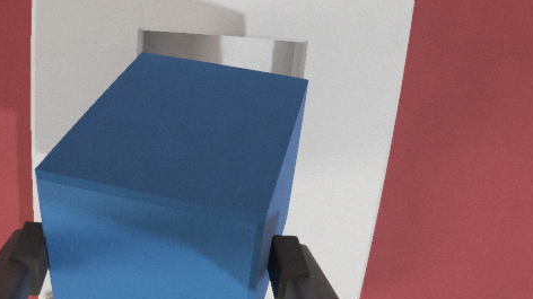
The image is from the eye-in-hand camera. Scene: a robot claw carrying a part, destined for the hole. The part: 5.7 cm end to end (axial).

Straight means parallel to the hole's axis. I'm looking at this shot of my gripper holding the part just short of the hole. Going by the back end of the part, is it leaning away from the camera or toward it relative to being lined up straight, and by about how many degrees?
Away from the camera, 8°

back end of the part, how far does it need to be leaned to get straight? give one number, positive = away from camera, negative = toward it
-8°

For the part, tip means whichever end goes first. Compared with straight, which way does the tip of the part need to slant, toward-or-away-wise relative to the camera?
Away from the camera

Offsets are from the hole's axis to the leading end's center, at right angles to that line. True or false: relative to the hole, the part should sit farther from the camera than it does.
False

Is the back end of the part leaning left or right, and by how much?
Left, 20°

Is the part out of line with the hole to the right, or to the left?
left
